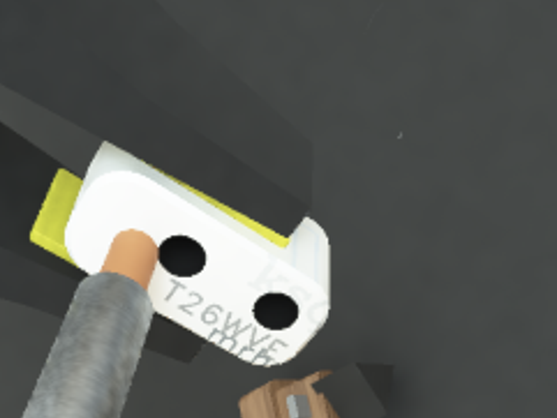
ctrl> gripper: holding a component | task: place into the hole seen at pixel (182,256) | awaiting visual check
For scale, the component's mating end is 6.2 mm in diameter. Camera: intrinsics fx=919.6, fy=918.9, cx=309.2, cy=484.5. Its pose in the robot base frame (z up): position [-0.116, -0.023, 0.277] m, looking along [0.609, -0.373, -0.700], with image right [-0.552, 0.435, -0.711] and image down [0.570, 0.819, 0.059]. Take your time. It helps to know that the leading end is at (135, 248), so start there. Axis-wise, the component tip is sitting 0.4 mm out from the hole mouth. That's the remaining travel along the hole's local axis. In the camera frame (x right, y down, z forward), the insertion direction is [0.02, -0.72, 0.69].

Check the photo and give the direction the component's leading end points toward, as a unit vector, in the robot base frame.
[-0.06, -0.82, -0.57]
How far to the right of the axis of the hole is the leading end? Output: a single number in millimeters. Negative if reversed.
-6.0
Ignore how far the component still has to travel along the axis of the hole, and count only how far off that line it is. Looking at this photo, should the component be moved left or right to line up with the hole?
It should be moved right.
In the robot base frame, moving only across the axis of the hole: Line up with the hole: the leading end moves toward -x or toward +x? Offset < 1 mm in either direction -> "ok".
-x
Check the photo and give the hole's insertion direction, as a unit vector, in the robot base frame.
[0.00, -0.84, -0.54]
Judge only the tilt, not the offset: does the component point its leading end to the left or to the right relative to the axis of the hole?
right
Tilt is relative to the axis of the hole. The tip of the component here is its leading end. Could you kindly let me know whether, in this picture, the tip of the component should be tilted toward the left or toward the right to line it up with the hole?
The tip should be tilted toward the left.
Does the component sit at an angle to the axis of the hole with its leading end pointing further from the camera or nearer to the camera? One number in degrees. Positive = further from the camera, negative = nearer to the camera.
-2.6
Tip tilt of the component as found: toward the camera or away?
As found, the tip is tilted 2.6° toward the camera.
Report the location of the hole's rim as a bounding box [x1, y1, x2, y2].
[157, 234, 206, 277]
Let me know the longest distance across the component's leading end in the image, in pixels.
49
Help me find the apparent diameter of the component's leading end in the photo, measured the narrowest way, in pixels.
38
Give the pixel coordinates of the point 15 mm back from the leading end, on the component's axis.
(109, 319)
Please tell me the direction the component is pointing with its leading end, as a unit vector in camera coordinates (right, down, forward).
[0.08, -0.74, 0.67]
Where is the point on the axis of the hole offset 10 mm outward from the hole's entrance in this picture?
(173, 300)
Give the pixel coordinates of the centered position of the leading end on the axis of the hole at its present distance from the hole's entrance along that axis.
(181, 258)
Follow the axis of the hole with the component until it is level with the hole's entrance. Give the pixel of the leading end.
(136, 247)
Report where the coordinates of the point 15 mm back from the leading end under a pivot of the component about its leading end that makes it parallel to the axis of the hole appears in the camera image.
(117, 316)
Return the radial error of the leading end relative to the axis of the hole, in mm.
6.1
